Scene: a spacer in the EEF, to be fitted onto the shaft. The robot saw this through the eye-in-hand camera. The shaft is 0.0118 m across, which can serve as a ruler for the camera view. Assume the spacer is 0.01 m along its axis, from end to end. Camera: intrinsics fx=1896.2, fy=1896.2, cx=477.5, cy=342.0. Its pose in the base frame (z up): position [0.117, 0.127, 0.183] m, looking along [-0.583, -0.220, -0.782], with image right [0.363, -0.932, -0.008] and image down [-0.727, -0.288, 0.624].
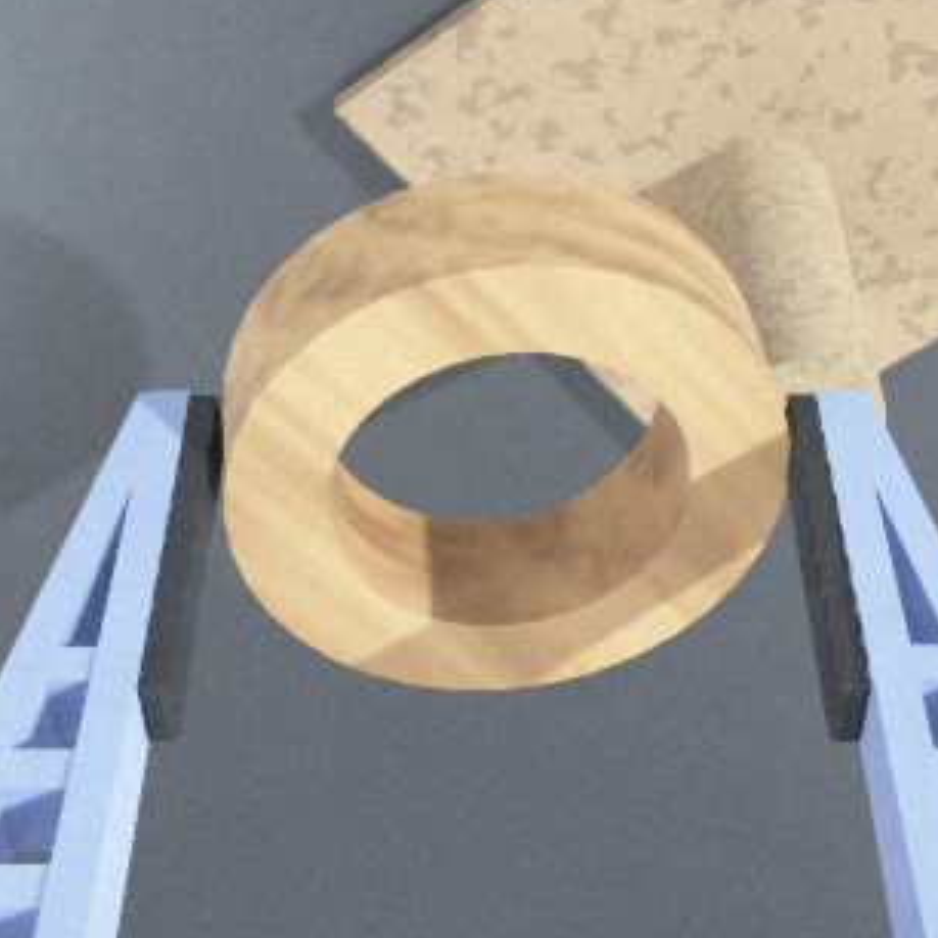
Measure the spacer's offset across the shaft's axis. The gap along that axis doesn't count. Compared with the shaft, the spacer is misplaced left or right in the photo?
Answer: Left

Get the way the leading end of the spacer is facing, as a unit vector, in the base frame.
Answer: [-0.05, 0.11, -0.99]

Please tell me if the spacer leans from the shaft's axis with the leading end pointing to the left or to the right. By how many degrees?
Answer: left, 7°

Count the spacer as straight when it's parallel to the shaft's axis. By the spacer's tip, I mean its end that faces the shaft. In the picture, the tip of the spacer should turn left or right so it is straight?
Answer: right

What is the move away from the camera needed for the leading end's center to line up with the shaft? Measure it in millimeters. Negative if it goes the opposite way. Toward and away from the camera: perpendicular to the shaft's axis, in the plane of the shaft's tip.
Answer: 12.9

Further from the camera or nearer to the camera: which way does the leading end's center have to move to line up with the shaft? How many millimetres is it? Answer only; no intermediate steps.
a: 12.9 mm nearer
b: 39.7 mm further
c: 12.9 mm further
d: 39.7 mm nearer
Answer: c

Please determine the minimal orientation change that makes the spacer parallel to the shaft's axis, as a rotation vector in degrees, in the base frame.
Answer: [-6, -3, 0]

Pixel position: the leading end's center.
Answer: x=491, y=394

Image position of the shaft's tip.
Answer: x=802, y=425

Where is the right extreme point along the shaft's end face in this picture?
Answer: x=886, y=417

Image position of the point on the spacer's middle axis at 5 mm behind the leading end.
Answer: x=501, y=445

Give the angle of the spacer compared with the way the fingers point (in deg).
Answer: 7°

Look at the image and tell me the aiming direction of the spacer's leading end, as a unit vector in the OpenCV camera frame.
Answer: [-0.11, -0.61, 0.78]

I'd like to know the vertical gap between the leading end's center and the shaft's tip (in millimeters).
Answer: 8.7 mm

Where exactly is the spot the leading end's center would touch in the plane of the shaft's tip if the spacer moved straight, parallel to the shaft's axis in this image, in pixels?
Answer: x=492, y=312
